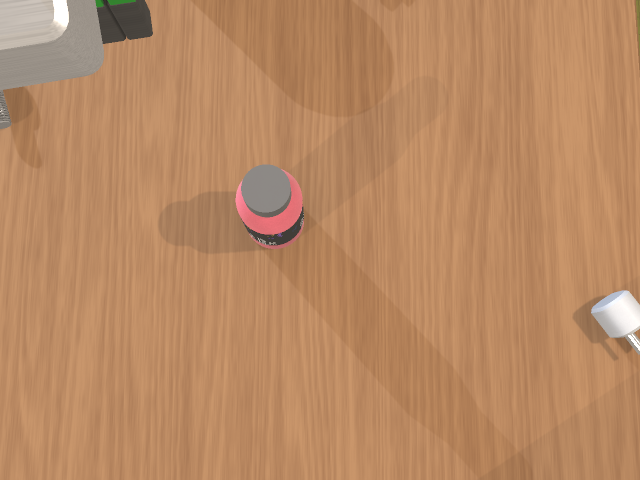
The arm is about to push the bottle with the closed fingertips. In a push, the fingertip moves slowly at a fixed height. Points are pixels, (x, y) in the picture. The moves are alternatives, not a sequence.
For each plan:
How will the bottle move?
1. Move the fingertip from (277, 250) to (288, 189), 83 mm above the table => It starts to tip over.
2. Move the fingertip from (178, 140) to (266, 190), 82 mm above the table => It starts to tip over.
